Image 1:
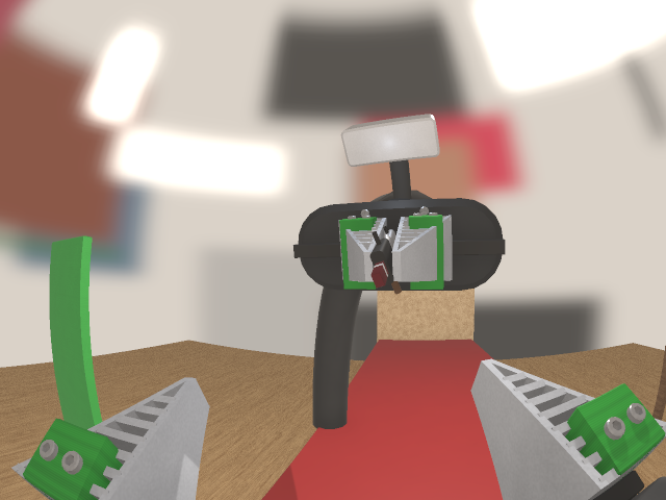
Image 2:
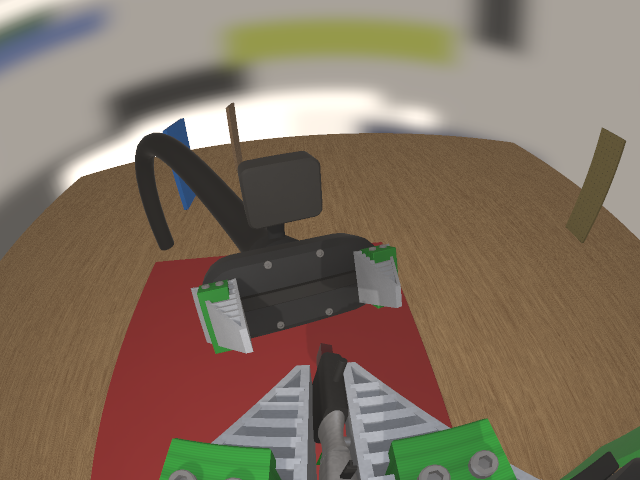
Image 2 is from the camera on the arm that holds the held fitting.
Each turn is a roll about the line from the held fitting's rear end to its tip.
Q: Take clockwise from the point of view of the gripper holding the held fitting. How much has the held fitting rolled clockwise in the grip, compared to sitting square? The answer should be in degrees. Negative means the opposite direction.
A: 18
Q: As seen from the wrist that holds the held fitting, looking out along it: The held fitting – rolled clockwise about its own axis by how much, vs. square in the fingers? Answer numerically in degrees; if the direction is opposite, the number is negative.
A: 18
